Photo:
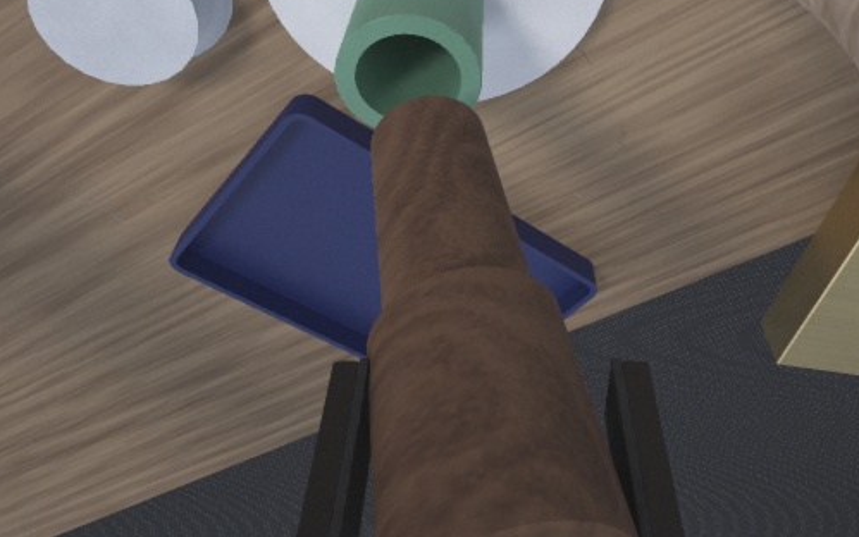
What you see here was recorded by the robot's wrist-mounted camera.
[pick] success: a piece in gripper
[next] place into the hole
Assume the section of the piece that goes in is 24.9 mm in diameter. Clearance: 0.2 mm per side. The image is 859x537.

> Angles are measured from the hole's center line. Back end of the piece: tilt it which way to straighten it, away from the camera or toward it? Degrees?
Away from the camera, 5°
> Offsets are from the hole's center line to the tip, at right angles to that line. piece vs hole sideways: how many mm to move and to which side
6.4 mm, left
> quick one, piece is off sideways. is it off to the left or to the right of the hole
to the right
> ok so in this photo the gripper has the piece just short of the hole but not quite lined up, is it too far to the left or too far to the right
too far to the right
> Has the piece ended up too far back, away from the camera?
Yes
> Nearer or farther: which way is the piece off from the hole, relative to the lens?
Farther
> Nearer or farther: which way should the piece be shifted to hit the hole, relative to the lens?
Nearer
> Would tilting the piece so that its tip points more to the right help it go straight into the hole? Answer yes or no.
yes
